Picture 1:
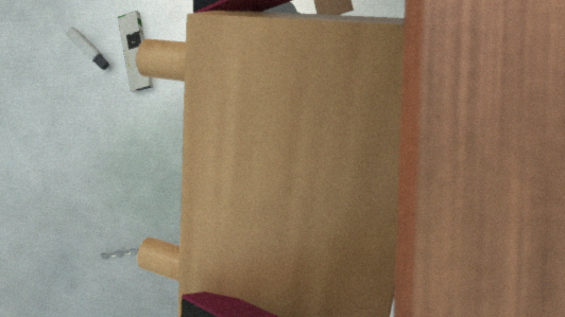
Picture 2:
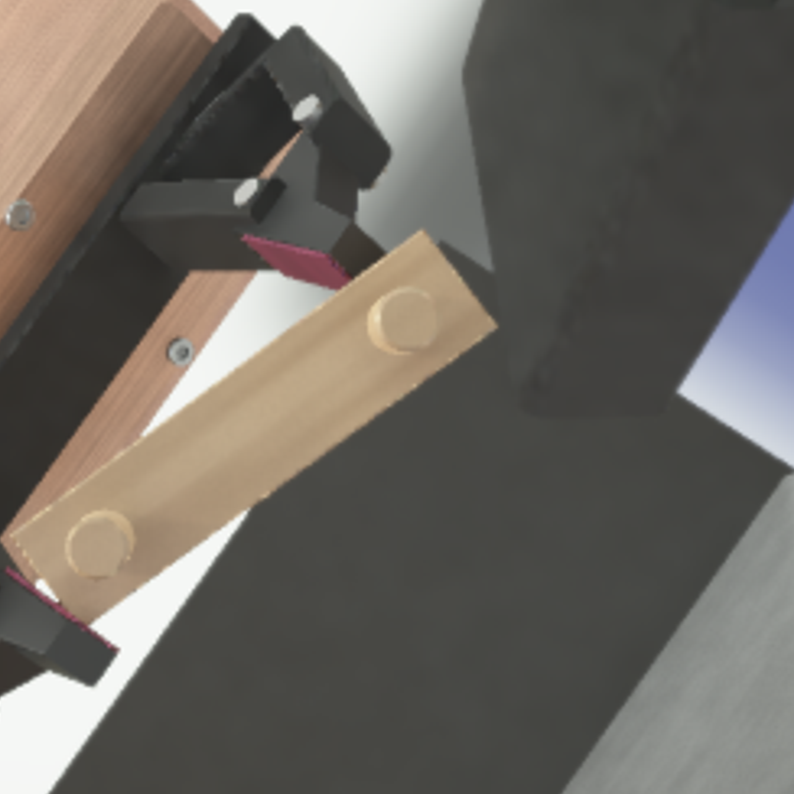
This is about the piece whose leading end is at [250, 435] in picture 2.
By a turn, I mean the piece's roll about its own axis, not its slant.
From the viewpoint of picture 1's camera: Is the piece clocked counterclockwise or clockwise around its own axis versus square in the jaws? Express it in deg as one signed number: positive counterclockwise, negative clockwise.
18
